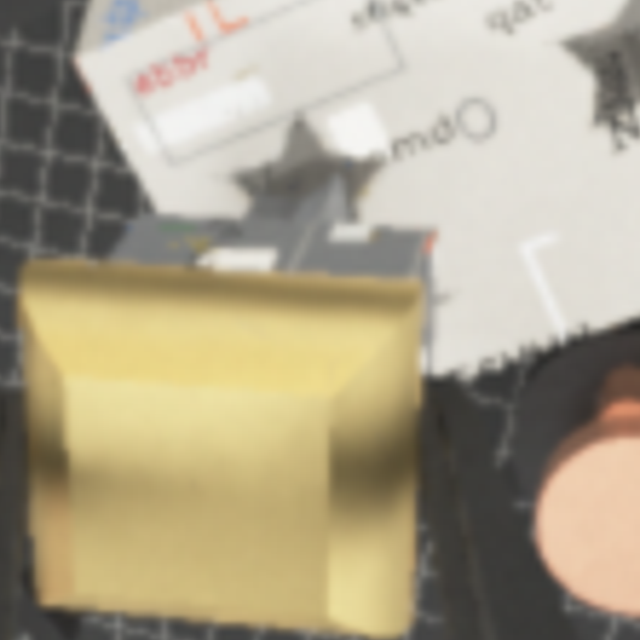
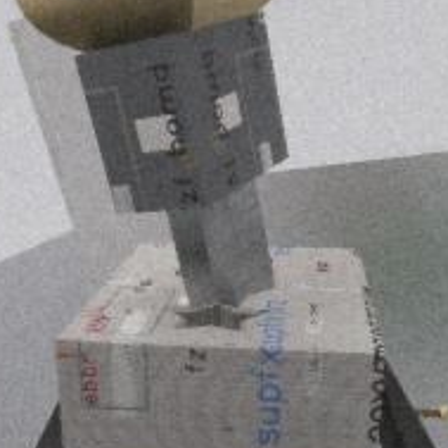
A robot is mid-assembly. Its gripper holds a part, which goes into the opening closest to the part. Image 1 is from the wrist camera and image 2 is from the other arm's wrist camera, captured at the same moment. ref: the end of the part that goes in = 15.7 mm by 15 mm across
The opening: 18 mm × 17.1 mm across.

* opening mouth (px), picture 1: (308, 195)
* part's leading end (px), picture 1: (316, 236)
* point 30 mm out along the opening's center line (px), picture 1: (305, 338)
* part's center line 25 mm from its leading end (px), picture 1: (278, 320)
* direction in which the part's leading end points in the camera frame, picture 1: [0.20, -0.39, 0.90]
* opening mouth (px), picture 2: (214, 314)
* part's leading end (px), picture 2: (231, 294)
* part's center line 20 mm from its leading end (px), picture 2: (207, 184)
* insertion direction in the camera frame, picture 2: [-0.01, 0.93, 0.37]
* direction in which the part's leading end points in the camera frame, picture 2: [0.20, 0.89, 0.40]
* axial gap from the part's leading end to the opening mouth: 4.1 mm
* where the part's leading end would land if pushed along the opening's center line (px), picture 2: (231, 315)
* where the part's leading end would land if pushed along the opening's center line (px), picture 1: (317, 218)

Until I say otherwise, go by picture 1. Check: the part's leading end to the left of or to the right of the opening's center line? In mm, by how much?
1.0 mm right

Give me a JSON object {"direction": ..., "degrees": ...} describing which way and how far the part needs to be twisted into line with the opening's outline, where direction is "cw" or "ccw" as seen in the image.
{"direction": "ccw", "degrees": 24}

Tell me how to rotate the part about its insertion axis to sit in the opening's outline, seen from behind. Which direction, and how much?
Counterclockwise, 24 degrees

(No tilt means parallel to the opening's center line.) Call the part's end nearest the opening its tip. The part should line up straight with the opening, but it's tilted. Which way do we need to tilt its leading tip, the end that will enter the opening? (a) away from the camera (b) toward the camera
b

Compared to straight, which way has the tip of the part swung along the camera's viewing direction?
Away from the camera

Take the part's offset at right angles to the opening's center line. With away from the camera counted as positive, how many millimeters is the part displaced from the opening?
2.9 mm

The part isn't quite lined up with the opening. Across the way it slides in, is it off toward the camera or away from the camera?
away

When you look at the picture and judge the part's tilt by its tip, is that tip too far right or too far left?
The tip is too far right.

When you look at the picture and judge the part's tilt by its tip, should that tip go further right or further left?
The tip should go further left.

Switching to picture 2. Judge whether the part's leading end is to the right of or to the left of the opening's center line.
right

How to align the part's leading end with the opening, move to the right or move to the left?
left

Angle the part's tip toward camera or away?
toward

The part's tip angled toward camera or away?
away
